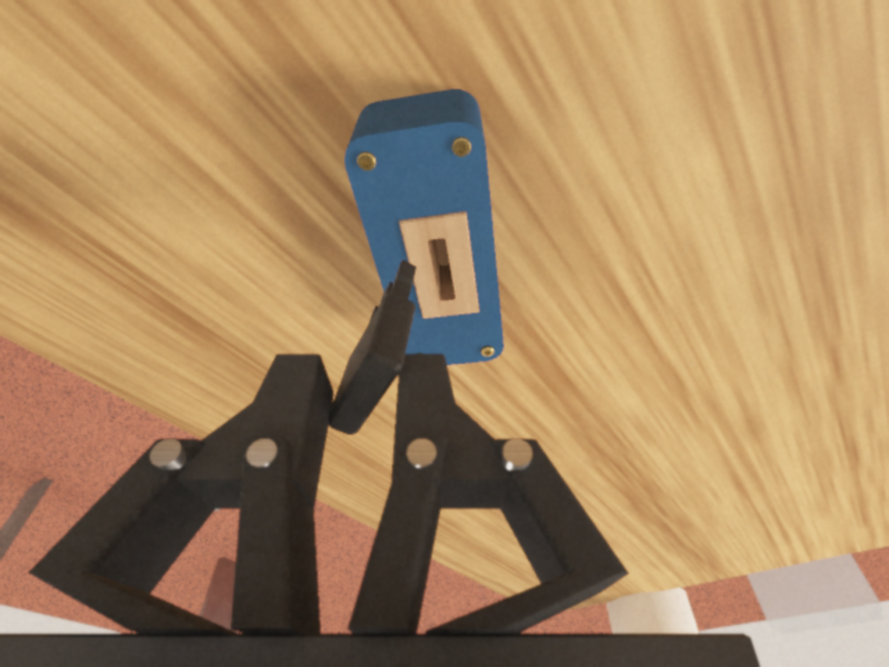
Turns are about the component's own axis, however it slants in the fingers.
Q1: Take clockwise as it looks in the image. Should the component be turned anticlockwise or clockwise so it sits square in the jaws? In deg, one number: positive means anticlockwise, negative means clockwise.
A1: 29

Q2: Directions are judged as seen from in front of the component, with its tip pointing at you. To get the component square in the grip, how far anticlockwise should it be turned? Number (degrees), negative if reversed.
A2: -29

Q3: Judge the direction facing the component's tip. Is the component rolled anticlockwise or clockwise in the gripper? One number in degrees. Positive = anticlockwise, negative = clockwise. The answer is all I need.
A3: 29

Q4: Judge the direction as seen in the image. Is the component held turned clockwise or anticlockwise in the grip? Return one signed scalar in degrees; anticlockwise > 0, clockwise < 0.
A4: -29

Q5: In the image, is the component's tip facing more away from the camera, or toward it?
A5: Away
